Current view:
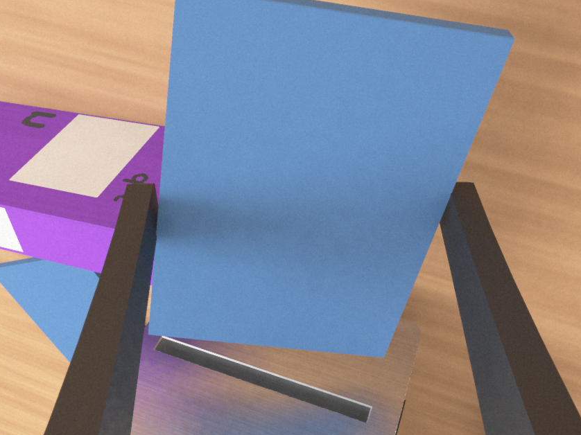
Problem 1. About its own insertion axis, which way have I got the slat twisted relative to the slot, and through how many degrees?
Counterclockwise, through 21 degrees.

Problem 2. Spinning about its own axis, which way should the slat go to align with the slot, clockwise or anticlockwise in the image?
It should go clockwise.

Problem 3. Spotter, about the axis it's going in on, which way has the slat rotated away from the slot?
Counterclockwise

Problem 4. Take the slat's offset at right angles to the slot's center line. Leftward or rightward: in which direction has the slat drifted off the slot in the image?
Rightward

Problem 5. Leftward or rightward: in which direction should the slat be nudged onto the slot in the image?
Leftward

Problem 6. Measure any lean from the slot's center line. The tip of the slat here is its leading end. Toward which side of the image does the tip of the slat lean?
Left

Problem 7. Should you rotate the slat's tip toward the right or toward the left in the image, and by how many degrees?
Toward the right, 8°

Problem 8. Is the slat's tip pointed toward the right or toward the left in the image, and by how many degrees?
Toward the left, 8°

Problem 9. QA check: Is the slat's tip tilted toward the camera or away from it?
The tip is tilted 3° toward the camera.
